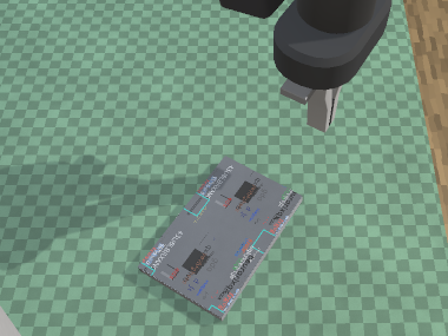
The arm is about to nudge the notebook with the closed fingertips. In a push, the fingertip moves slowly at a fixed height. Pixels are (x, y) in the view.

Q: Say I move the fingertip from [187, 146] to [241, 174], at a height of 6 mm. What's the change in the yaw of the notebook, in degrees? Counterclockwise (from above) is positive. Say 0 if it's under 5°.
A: -17
